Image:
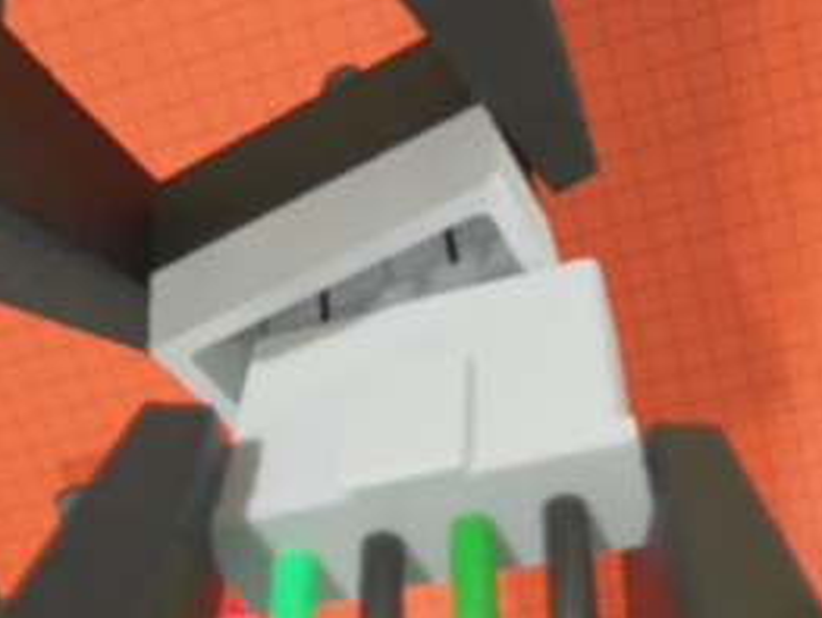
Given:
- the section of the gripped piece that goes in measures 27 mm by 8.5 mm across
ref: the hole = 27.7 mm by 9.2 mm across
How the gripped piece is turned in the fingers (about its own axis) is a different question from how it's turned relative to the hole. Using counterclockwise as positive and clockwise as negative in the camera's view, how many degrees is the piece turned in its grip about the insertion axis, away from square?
+19°

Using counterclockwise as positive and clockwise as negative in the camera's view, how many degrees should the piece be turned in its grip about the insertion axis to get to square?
-19°

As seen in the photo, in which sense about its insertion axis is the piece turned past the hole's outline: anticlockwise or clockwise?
clockwise

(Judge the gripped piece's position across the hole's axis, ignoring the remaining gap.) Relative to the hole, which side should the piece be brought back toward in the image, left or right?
Left

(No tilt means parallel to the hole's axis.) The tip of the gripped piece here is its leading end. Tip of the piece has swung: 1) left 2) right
2

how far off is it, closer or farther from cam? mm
closer, 2 mm

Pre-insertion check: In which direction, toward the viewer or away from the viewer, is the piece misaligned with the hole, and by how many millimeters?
Toward the viewer, 2 mm

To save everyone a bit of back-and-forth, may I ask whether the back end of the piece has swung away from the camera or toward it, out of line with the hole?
Toward
